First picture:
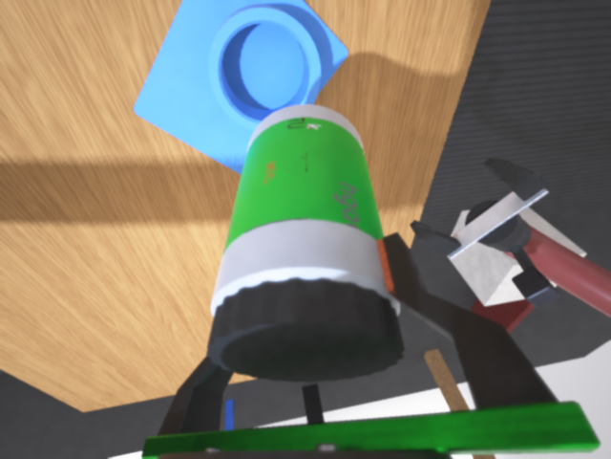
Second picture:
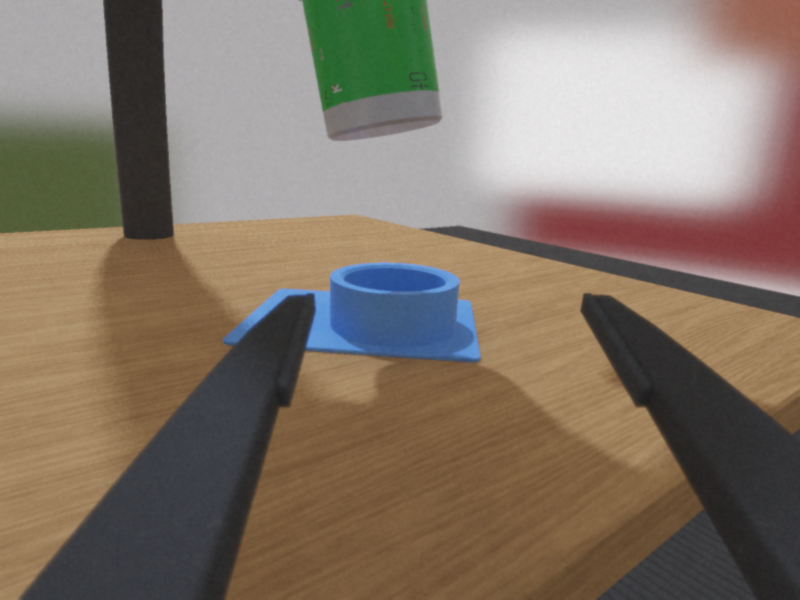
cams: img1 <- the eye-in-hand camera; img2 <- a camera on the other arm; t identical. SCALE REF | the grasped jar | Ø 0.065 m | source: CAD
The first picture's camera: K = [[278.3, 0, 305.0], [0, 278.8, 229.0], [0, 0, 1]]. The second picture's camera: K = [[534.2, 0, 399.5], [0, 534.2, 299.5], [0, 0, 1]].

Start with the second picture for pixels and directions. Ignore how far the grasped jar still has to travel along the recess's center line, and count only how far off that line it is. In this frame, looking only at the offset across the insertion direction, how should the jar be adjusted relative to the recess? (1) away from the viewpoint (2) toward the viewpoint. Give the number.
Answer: 1

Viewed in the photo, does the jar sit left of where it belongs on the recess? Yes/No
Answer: Yes

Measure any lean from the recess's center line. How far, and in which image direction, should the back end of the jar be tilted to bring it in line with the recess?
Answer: 12° to the right

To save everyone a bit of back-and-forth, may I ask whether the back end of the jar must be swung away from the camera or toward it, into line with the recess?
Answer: Toward
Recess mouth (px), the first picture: [266, 78]
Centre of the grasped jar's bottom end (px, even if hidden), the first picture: [305, 158]
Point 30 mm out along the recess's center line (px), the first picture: [270, 90]
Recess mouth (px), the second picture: [395, 276]
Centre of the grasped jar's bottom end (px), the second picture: [385, 131]
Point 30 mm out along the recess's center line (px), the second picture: [396, 230]
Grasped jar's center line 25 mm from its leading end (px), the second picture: [378, 84]
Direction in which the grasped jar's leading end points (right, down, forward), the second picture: [0.16, 0.96, 0.22]
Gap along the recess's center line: 89.1 mm
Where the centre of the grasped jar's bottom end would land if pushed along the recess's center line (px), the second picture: [380, 285]
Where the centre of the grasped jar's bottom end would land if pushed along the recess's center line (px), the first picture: [286, 106]
